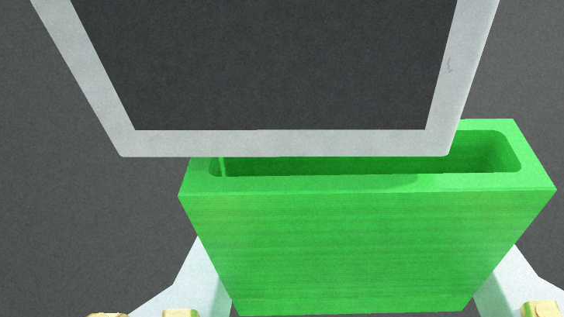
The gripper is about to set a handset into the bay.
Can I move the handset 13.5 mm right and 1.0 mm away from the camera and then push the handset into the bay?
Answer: Not yet. Swing the handset's tail end 3.2° towards the camera, pivoting on its tip. Then make that move, and slide it straight in.
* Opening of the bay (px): (364, 151)
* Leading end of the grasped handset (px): (286, 137)
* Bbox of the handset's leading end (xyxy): [115, 119, 451, 157]
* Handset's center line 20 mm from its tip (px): (271, 2)
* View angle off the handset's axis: 54.8°
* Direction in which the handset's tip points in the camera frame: [0.00, 0.67, 0.74]
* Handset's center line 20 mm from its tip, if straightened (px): (271, 6)
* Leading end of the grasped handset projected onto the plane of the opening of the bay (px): (288, 155)
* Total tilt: 3.3°
